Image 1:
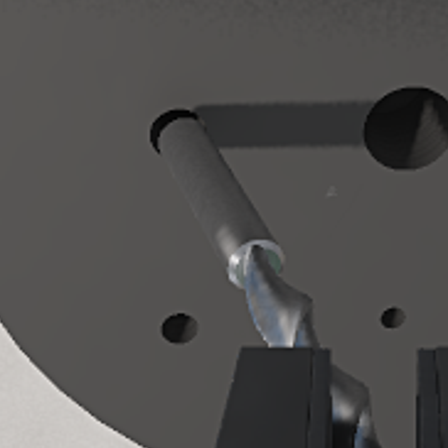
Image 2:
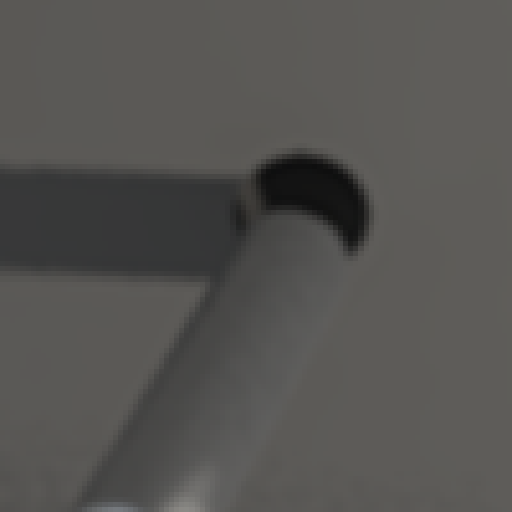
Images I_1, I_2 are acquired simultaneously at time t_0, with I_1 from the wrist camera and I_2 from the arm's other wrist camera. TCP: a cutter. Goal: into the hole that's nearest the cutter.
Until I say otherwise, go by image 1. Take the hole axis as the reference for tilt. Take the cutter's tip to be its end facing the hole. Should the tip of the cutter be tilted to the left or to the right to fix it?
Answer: The tip should be tilted to the right.
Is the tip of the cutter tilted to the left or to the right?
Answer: The tip is tilted to the left.
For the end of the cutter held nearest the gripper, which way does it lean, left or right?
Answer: right
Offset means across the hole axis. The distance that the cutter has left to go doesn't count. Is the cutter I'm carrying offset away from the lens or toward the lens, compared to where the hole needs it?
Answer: It's offset toward the lens.
